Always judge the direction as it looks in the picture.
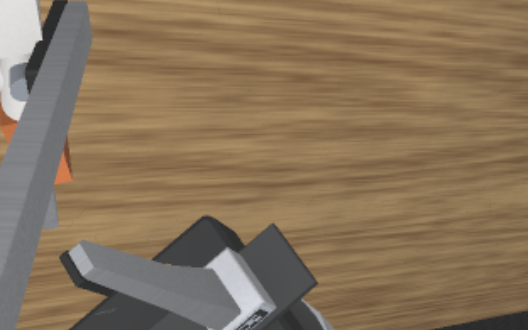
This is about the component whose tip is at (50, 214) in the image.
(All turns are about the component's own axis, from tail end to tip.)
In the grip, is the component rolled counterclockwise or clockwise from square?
Counterclockwise
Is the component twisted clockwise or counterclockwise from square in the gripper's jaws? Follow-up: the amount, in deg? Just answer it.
Counterclockwise, 18 degrees
